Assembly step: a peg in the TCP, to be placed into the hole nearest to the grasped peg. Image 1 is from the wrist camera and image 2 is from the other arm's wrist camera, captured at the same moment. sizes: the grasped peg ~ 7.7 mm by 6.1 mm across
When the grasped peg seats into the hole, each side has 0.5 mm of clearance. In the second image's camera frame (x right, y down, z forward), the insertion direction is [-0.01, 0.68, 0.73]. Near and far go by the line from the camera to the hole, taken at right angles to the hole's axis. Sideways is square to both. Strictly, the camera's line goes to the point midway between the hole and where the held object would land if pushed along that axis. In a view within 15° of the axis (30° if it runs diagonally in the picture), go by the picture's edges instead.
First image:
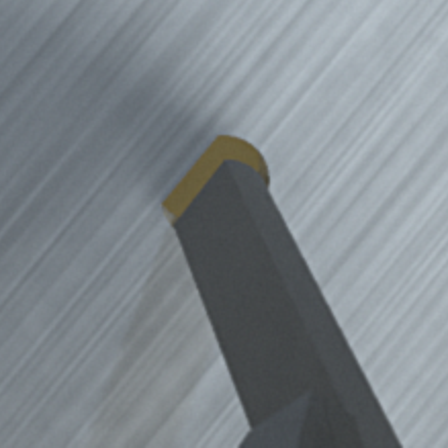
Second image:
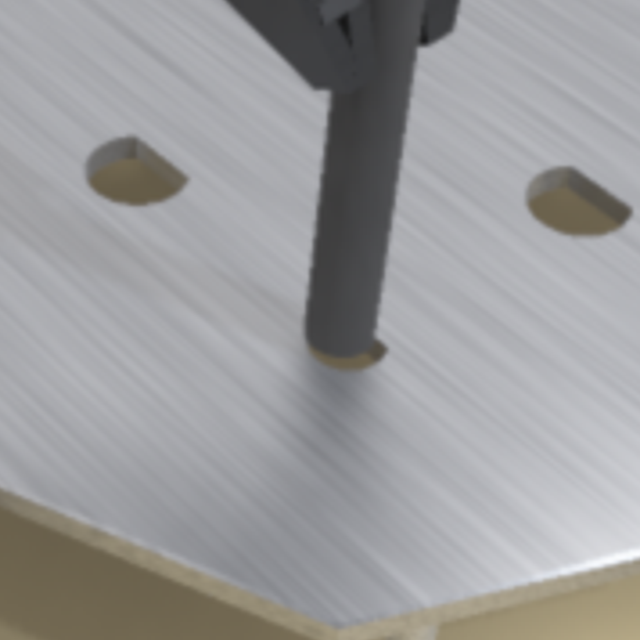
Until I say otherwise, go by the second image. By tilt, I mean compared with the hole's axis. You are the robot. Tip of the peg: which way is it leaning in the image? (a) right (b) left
b

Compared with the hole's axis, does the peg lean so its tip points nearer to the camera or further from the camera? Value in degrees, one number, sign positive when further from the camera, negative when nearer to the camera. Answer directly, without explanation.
-2

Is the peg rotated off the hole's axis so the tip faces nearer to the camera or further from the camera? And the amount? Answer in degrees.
2° nearer

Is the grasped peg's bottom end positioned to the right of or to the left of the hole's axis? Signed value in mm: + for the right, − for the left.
-1.0
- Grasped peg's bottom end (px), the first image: (220, 206)
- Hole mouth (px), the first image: (215, 188)
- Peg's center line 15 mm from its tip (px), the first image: (262, 301)
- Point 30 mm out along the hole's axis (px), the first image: (322, 406)
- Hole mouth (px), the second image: (347, 341)
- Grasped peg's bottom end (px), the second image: (339, 332)
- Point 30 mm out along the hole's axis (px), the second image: (368, 119)
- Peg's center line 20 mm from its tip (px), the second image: (358, 185)
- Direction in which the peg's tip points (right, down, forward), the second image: [-0.04, 0.70, 0.72]
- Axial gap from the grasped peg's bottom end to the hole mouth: 1.2 mm
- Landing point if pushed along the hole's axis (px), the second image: (338, 341)
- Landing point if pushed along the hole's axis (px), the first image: (216, 199)

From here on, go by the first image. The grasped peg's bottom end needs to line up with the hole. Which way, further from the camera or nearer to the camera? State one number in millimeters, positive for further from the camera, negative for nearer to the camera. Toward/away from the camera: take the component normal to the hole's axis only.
-0.9

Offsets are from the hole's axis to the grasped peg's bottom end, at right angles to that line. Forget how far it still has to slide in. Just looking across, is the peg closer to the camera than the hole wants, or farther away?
farther away
